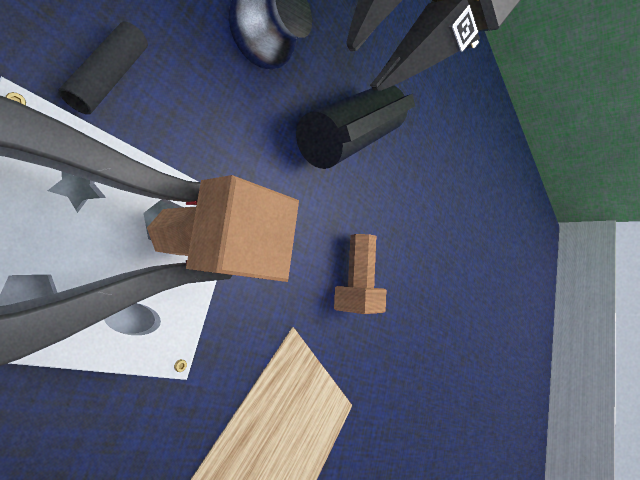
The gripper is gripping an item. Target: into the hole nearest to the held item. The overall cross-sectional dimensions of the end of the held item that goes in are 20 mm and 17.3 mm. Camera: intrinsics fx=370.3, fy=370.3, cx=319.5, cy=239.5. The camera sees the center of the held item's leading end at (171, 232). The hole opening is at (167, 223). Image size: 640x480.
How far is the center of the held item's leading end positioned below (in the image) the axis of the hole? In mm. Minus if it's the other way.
4

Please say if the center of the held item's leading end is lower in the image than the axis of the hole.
yes

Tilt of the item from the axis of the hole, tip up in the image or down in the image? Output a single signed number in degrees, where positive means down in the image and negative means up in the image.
-2

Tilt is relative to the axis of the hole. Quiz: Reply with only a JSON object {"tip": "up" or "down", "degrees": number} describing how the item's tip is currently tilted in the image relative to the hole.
{"tip": "up", "degrees": 2}

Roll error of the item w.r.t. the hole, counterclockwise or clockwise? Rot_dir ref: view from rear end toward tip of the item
counterclockwise

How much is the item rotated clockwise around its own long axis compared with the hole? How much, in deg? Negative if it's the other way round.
-10

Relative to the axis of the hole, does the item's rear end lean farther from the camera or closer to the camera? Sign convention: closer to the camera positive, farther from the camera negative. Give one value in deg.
0

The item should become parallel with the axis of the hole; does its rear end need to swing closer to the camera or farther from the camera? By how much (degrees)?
0°
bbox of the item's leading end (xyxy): [147, 209, 192, 254]
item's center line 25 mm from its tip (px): (204, 232)
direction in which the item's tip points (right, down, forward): [-0.76, -0.01, 0.66]
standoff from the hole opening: 2 mm
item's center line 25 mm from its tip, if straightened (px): (204, 230)
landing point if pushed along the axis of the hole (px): (168, 232)
